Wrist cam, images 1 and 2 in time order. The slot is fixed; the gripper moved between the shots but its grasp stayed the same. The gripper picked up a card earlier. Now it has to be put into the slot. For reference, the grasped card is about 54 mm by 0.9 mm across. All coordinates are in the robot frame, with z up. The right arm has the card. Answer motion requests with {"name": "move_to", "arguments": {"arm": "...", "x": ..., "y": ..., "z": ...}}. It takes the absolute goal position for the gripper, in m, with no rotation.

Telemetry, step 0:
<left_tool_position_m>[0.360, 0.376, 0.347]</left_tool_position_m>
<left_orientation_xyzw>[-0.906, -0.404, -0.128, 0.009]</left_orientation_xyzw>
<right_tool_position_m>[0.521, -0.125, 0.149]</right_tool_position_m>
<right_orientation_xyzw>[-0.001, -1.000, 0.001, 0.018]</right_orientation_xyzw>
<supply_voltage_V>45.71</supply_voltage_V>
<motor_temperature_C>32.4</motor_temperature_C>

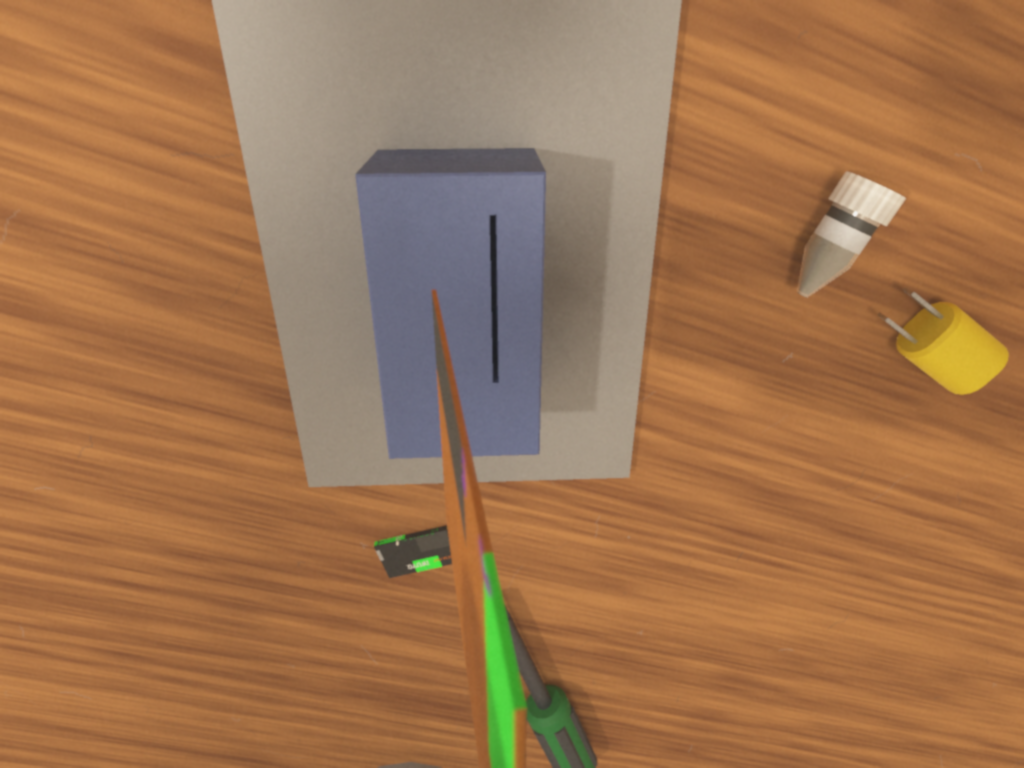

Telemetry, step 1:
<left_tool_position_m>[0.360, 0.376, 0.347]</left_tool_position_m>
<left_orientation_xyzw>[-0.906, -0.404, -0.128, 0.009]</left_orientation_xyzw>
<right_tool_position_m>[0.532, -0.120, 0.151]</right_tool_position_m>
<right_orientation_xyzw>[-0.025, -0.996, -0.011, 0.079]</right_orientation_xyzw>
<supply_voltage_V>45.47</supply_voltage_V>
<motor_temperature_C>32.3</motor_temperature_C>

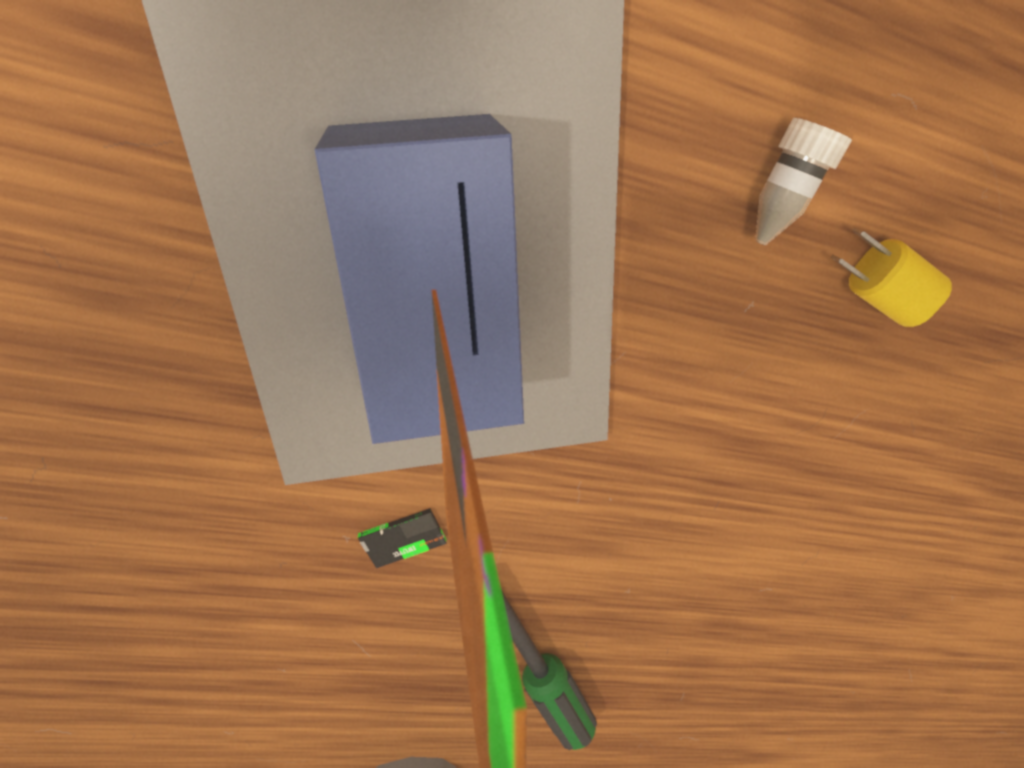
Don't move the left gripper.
{"name": "move_to", "arguments": {"arm": "left", "x": 0.360, "y": 0.376, "z": 0.347}}

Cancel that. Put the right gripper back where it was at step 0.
{"name": "move_to", "arguments": {"arm": "right", "x": 0.521, "y": -0.125, "z": 0.149}}

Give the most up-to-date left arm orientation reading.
[-0.906, -0.404, -0.128, 0.009]
